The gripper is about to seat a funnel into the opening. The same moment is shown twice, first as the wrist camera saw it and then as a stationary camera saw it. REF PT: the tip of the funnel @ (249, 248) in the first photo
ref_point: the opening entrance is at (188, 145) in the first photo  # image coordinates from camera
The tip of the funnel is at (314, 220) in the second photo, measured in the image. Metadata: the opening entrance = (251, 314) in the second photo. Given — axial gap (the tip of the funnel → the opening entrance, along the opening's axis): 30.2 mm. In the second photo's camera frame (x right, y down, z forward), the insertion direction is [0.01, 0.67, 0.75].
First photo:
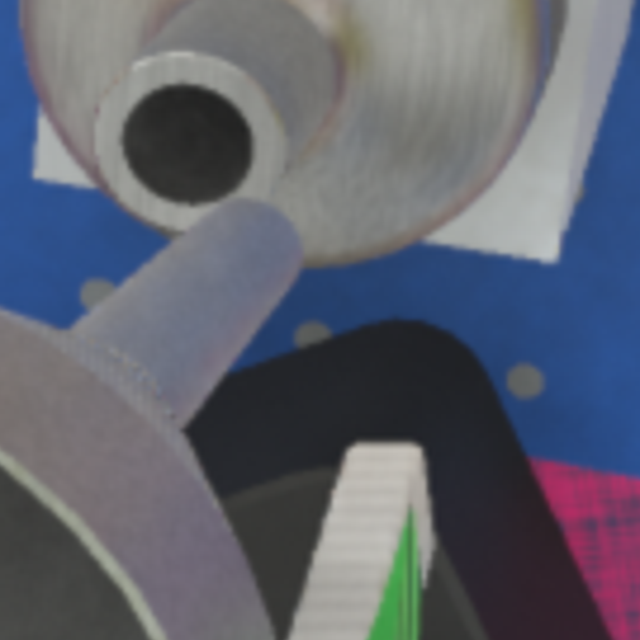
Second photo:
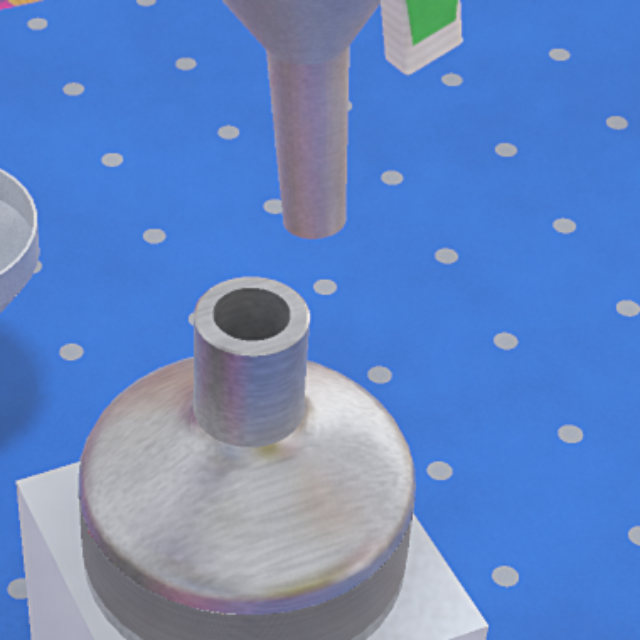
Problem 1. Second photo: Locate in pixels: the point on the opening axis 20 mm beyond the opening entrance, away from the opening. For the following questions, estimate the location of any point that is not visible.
(254, 224)

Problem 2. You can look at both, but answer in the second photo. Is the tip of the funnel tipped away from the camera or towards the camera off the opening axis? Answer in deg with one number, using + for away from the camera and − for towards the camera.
-5.4

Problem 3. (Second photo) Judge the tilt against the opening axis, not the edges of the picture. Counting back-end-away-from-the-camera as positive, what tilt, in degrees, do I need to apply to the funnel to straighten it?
-5.4 degrees

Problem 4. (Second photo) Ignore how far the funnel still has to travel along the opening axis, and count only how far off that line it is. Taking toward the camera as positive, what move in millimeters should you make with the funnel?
-11 mm

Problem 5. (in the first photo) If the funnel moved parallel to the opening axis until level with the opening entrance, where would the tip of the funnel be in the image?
(325, 132)

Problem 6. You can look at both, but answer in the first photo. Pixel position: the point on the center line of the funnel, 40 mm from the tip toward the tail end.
(39, 470)

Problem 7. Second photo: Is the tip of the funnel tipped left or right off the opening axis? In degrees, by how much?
right, 4.6 deg

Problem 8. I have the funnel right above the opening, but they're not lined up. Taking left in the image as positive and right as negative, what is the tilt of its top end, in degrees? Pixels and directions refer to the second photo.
4.6°

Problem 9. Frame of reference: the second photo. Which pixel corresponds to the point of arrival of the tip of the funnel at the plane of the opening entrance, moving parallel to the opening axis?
(305, 358)

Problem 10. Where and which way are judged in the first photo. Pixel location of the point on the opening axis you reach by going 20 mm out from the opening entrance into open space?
(127, 219)

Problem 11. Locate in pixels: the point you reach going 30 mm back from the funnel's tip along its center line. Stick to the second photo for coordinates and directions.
(307, 51)

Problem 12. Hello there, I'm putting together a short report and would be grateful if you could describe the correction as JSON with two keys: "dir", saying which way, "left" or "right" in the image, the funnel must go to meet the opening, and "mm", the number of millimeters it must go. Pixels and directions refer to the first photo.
{"dir": "left", "mm": 14}

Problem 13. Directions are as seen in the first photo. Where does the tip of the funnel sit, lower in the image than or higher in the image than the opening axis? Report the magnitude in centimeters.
higher, 0.1 cm

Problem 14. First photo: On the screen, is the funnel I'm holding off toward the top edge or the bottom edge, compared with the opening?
top
